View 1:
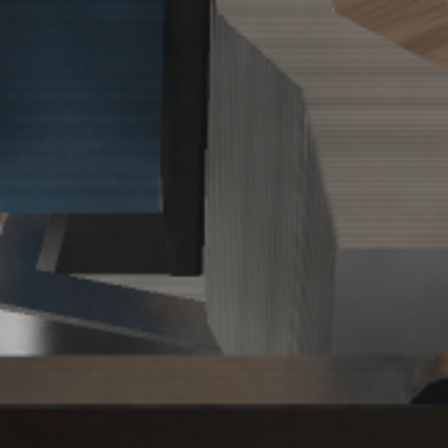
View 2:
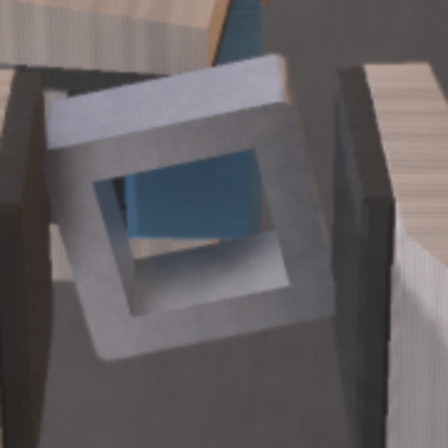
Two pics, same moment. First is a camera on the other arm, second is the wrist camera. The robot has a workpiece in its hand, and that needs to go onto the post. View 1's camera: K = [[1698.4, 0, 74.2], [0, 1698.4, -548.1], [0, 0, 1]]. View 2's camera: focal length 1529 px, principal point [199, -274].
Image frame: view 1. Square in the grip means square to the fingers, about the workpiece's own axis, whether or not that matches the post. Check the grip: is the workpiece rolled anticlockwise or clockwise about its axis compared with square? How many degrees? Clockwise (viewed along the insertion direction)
12° anticlockwise
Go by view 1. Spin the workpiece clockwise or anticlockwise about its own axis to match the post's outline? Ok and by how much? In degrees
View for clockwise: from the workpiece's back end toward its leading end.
12° clockwise
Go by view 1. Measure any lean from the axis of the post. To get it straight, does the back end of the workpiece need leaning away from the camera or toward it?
Toward the camera
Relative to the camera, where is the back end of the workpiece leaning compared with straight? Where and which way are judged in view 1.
Away from the camera
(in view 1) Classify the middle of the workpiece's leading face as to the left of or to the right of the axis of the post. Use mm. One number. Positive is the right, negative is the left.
5
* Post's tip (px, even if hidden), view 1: [74, 156]
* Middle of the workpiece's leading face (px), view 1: [138, 212]
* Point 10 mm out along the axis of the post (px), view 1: [74, 252]
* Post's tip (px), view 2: [192, 188]
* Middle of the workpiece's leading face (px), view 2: [191, 179]
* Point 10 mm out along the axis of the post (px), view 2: [187, 259]
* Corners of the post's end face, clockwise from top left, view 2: [134, 138], [249, 139], [249, 238], [136, 236]
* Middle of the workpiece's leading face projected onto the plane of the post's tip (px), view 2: [194, 140]
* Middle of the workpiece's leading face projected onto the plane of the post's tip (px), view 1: [139, 154]
